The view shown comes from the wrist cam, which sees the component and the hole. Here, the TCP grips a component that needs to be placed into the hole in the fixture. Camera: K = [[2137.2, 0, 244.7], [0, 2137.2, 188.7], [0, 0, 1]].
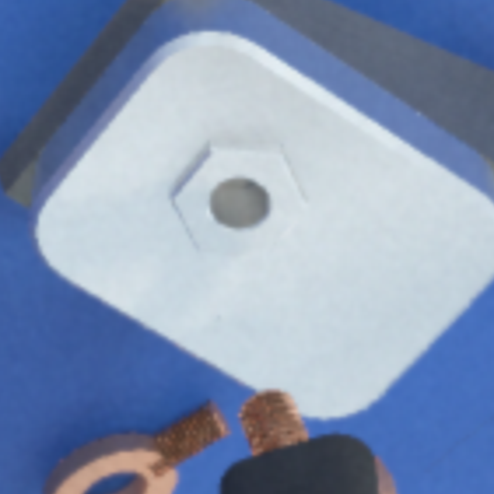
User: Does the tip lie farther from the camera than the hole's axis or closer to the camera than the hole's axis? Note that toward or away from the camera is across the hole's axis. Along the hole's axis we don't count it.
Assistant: Farther
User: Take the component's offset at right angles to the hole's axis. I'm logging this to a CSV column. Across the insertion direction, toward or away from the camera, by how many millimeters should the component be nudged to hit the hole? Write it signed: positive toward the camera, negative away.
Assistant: 3.1
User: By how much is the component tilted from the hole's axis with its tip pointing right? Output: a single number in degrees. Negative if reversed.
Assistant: -12
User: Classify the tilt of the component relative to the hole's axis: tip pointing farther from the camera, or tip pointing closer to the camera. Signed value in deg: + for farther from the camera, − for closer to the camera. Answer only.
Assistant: -5
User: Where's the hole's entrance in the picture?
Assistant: [238, 205]
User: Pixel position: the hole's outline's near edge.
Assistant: [237, 179]
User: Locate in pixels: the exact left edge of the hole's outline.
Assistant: [208, 206]
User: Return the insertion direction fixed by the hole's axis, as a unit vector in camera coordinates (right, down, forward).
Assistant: [-0.03, -0.52, 0.85]
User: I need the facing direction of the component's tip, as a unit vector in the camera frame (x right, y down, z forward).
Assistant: [-0.24, -0.57, 0.79]
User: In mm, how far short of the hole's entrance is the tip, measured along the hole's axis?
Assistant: 27.6 mm
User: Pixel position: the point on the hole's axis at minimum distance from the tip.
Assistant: [246, 380]
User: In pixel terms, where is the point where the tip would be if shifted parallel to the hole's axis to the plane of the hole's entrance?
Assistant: [256, 232]
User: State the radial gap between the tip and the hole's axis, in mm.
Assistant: 3.5 mm
